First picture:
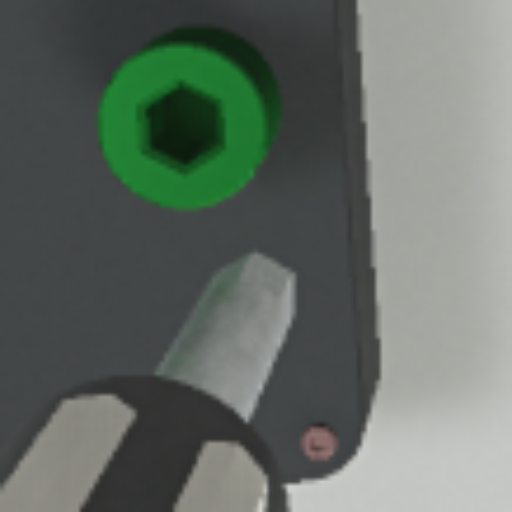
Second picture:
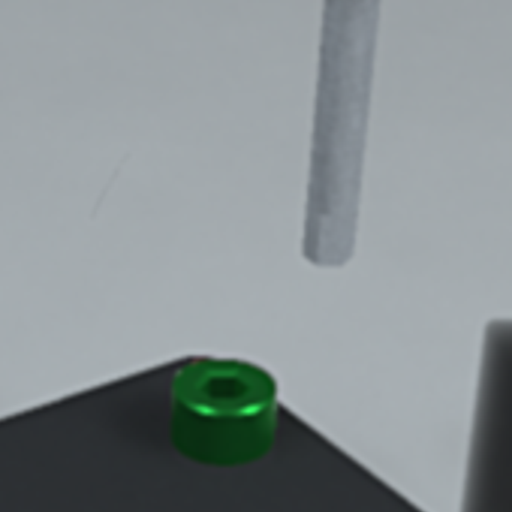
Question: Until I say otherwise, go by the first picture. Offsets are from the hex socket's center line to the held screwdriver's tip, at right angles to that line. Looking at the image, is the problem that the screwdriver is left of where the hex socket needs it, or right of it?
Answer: It's right of it.

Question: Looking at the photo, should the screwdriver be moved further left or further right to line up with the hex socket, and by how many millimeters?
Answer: Further left, 12.0 mm

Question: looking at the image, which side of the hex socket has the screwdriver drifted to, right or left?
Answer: right

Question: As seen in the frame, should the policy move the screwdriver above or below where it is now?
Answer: Above

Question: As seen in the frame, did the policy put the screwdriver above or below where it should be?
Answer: Below
